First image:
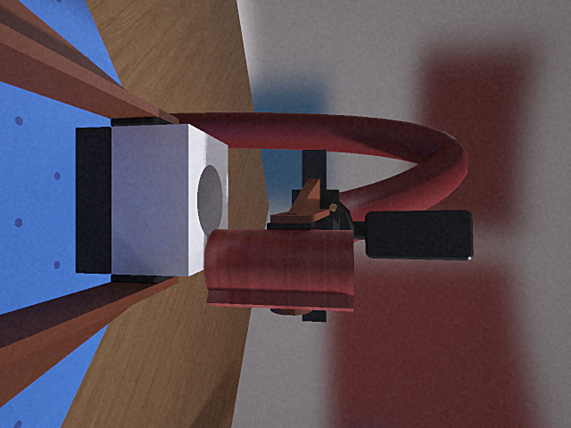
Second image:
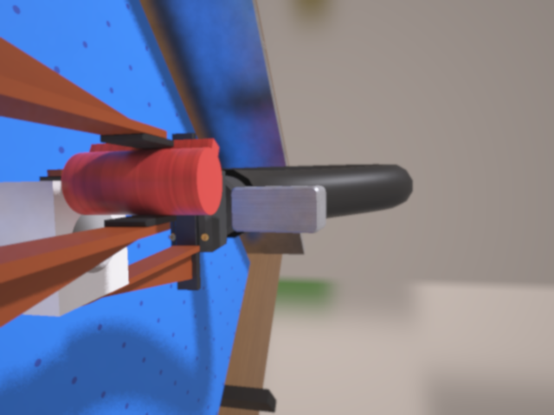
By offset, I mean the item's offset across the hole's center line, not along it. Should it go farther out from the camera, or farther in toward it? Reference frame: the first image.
Farther in toward the camera, 5.0 mm.
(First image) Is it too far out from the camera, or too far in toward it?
Too far out from the camera, 5.0 mm.
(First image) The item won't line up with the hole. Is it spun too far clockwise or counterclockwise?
It's spun 25° too far clockwise.
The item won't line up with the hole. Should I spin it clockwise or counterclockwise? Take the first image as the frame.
Spin it 25° counterclockwise.
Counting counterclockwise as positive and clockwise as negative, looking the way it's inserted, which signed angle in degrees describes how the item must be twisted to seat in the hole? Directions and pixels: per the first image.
25°
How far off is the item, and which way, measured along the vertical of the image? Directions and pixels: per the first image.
18.6 mm toward the bottom
